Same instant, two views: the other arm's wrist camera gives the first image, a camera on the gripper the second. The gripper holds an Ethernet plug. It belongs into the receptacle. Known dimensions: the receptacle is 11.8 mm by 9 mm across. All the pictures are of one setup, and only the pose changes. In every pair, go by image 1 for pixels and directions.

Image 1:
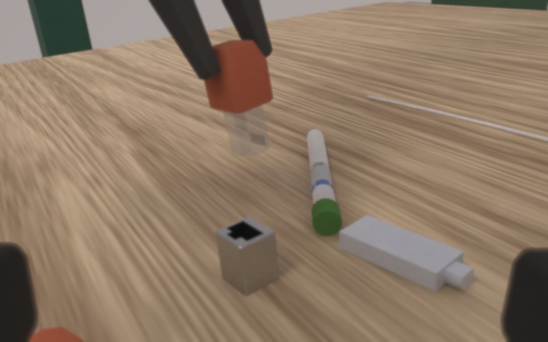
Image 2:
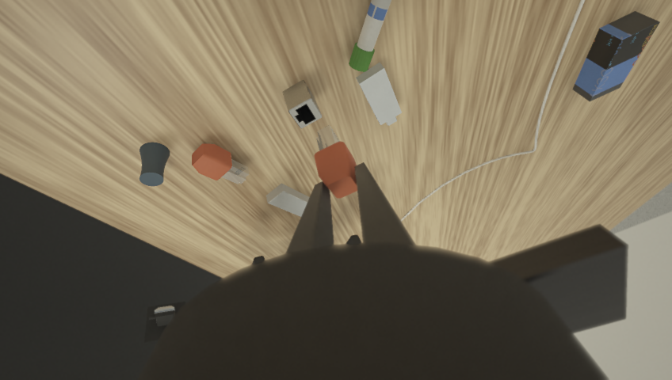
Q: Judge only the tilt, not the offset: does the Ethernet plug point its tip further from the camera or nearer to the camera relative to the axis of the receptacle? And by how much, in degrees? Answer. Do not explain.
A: 0 degrees
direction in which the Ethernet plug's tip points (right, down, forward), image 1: [0.17, 0.89, 0.41]

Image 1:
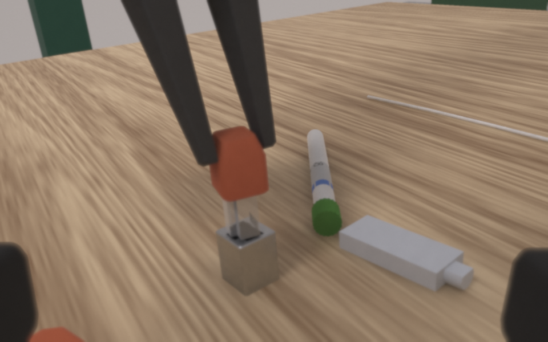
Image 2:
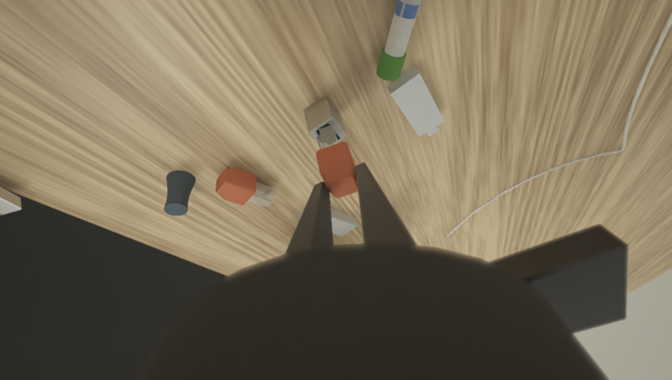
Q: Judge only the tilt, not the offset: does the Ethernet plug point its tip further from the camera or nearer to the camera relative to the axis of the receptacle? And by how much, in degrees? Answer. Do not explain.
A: 0 degrees
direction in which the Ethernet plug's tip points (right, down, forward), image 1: [0.08, 0.91, 0.41]
